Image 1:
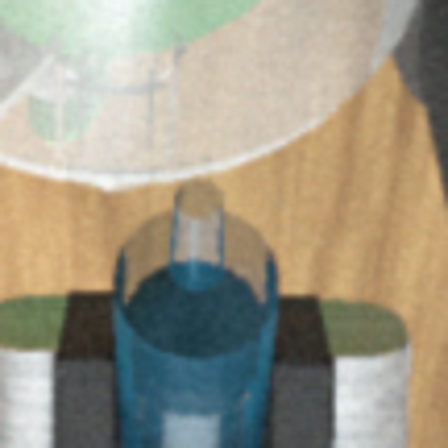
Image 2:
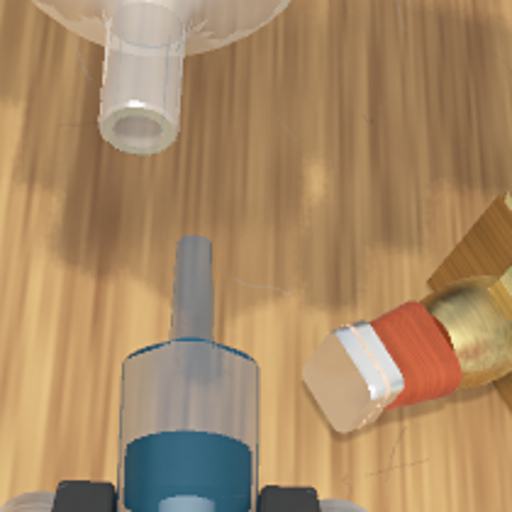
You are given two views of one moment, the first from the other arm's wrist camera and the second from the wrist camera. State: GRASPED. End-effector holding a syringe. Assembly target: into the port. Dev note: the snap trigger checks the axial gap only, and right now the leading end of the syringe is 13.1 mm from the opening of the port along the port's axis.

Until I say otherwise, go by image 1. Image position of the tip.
(198, 198)
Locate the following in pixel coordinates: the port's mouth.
(115, 141)
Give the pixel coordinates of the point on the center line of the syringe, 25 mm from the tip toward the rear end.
(194, 320)
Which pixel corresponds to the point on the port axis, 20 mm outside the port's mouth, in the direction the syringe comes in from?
(113, 258)
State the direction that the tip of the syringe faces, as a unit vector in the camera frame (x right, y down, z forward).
[-0.02, -0.60, -0.80]
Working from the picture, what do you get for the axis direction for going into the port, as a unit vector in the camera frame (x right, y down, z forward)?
[0.01, -0.61, -0.79]
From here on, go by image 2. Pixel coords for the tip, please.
(194, 244)
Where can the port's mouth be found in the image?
(138, 131)
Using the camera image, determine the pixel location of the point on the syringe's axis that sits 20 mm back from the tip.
(189, 403)
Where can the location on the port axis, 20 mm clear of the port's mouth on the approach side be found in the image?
(126, 283)
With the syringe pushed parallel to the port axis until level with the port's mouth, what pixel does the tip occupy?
(200, 148)
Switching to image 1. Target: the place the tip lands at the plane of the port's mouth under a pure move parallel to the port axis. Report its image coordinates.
(206, 118)
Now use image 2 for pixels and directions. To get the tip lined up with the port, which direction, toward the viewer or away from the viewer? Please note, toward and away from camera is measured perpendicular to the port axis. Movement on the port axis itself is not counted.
toward
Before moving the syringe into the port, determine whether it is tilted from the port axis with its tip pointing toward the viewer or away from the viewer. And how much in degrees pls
1° toward
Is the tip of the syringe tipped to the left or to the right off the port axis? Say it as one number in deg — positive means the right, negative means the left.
-2
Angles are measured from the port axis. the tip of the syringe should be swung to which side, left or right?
right
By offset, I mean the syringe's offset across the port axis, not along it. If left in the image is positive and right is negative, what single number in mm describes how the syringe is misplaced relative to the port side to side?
-7 mm
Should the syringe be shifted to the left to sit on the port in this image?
Yes
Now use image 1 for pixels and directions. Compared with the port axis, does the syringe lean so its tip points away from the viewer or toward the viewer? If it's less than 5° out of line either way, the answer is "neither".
neither
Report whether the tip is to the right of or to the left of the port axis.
right
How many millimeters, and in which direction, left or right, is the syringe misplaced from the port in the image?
7 mm, right
